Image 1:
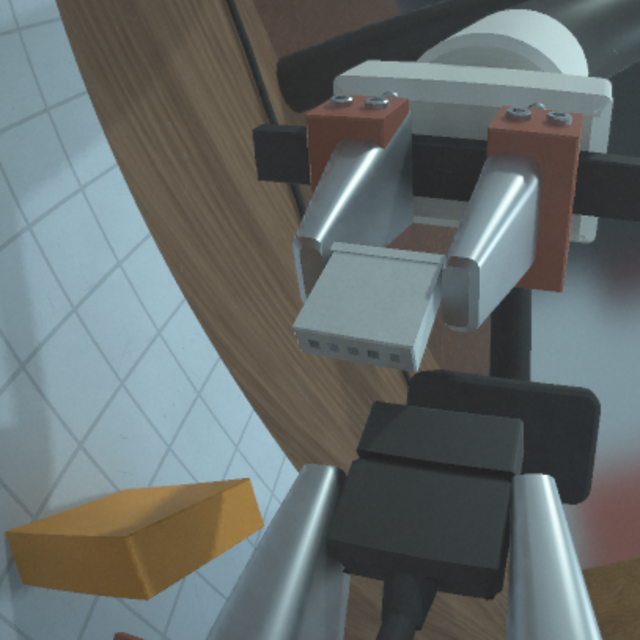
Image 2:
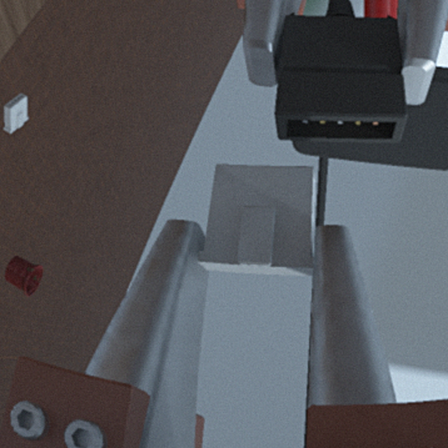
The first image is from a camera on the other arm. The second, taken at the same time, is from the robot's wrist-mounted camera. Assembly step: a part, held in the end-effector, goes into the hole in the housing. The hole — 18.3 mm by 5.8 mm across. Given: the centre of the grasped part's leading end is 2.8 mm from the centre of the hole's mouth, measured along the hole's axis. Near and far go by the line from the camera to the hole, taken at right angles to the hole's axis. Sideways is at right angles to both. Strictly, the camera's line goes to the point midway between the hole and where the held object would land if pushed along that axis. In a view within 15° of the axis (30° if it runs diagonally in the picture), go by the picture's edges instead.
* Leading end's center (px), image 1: [353, 351]
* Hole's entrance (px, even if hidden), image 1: [449, 427]
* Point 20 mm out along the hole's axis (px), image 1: [475, 328]
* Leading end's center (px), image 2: [266, 171]
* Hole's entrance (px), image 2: [340, 130]
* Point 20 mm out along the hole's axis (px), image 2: [339, 244]
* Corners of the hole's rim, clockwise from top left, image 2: [284, 119], [396, 121], [392, 139], [286, 136]
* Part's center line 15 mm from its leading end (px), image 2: [259, 247]
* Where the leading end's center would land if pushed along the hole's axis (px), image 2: [267, 158]
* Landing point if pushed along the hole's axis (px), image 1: [346, 366]
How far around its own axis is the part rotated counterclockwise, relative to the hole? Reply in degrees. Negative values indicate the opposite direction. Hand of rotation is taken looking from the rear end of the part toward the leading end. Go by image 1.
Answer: 3
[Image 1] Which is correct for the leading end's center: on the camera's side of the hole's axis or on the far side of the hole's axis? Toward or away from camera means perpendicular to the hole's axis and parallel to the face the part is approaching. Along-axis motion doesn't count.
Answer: Camera's side
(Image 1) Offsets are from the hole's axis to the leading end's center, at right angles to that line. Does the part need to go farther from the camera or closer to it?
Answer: Farther from the camera, by 6 mm.
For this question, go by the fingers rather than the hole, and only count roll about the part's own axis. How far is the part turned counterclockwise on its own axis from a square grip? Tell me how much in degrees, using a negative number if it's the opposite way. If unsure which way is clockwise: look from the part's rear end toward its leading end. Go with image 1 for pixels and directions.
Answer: 0
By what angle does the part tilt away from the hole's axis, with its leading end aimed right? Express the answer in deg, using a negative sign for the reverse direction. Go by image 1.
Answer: 0
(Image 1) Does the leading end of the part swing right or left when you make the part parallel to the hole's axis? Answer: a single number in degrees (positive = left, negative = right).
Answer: 0
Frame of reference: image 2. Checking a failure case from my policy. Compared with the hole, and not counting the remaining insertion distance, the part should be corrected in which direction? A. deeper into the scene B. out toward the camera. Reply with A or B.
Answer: B
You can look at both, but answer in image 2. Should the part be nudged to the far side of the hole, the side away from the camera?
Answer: No
